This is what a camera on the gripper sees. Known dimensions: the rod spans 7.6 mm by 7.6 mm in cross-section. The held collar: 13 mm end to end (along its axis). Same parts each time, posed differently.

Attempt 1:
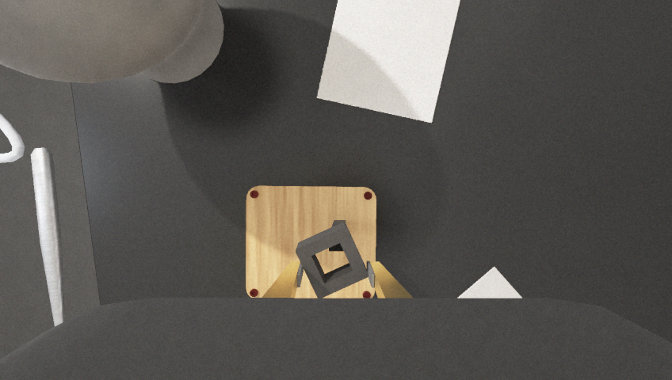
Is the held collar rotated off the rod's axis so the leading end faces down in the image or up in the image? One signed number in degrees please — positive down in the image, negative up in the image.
-3
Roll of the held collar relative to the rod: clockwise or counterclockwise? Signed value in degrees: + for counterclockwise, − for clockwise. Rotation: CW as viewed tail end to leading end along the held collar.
25
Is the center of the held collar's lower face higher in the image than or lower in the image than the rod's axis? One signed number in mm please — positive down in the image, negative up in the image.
5
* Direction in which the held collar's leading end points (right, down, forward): [-0.02, -0.09, 1.00]

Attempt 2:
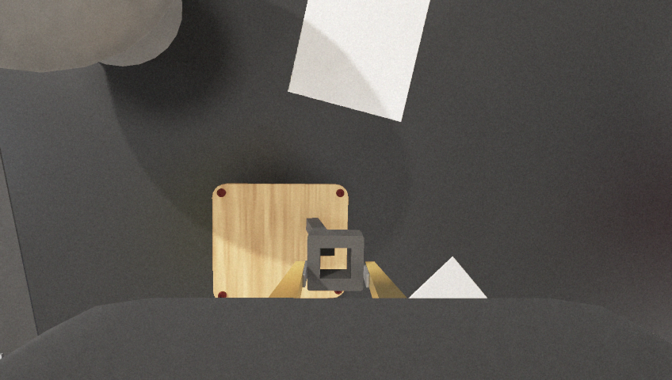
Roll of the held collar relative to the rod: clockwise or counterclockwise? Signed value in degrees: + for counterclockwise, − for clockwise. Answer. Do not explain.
1
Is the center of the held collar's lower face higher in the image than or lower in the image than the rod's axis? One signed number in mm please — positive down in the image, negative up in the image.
3
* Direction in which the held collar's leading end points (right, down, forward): [-0.02, -0.09, 1.00]
